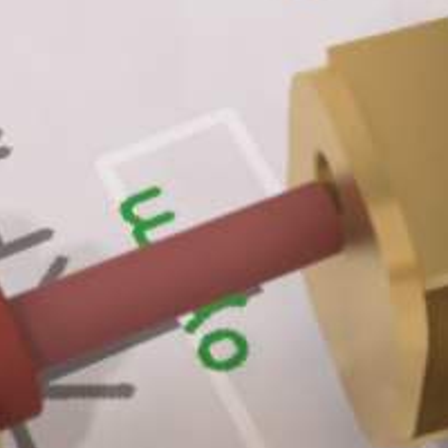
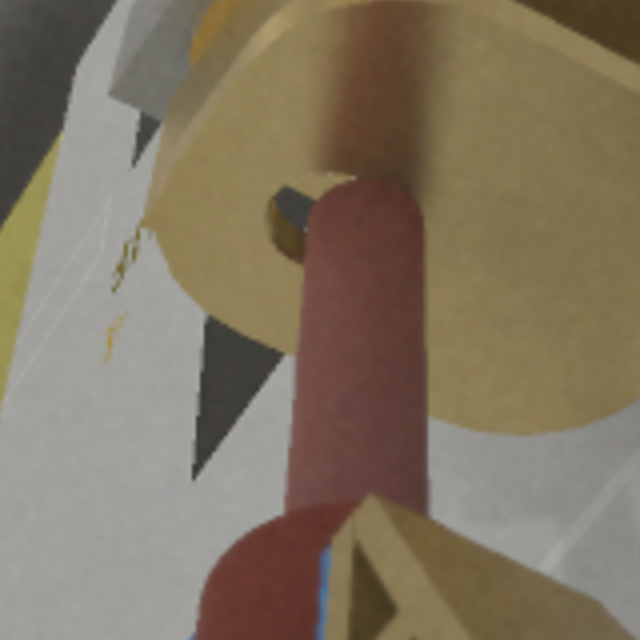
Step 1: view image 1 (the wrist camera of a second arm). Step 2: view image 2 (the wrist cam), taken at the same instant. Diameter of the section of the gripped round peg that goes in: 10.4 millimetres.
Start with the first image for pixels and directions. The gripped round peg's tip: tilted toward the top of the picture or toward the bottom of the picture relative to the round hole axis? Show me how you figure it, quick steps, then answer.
Tip at [325, 217]
30 mm back along its center line: [120, 297]
If it were straight, that would be at [108, 275]
The difference has a component of 24.0 px toward the bottom of the picture
At about 7.7 px/mm, that's 24.0 / 7.7 = 3.1 mm
Its tail end leans asin(3.1 / 30) = 6° that way, so its tip points toward the top of the picture
Answer: Up

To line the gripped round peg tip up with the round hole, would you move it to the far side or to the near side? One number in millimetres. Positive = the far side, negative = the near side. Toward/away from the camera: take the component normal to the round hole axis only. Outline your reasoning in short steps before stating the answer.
The first image: tip at [325, 217], round hole at [328, 192]
The second image: tip at [366, 227], round hole at [331, 223]
Let g be the gap along the axis, d the offset away from the first image's camera, and s the offset downward in the first image
s ≈ 3.1 mm
In the first image it looks 1.1 mm out along the axis: 0.98 g + 0.21 d = 1.1
In the second image it looks 3.1 mm across the axis (right is positive): 0.52 d + 0.85 s = 3.1
Solving: g = 0.9 mm, d = 0.9 mm
Answer: -0.9

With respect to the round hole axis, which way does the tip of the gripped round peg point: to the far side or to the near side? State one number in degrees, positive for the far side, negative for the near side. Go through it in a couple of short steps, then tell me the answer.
If it were straight, the gripped round peg would be seen about 78° from end-on
It's seen about 71° from end-on
Its tail end leans 78 - 71 = 7° to the near side, so its tip points to the far side
Answer: 7

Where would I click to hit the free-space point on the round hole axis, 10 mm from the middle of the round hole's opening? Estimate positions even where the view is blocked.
[256, 211]

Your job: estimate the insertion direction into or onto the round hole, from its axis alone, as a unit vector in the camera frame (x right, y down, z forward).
[0.95, -0.26, 0.14]

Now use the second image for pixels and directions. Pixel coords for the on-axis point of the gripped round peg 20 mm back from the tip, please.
[361, 373]

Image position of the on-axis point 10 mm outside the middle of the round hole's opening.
[323, 306]

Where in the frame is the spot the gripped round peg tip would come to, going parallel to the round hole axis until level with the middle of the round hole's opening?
[367, 220]

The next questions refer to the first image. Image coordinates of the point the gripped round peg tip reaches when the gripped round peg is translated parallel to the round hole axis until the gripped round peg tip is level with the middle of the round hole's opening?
[332, 215]

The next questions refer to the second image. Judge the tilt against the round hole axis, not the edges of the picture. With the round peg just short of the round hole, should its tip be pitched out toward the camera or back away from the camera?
Out toward the camera

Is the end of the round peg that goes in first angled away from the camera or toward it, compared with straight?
away
